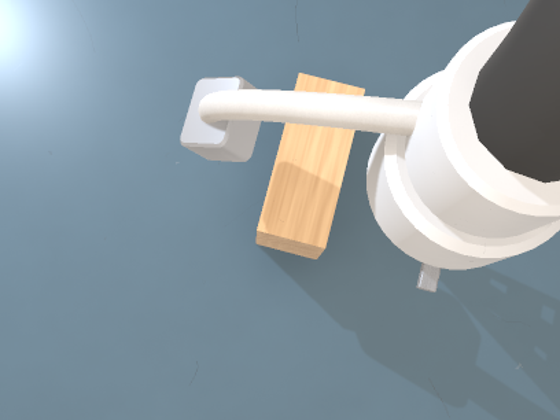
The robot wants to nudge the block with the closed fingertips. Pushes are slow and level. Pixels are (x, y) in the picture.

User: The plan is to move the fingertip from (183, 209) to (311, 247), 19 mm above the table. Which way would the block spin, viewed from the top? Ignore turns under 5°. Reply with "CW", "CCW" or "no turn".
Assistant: CCW

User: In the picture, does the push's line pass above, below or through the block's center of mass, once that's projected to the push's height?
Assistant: Below it

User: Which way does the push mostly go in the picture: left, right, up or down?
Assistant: right
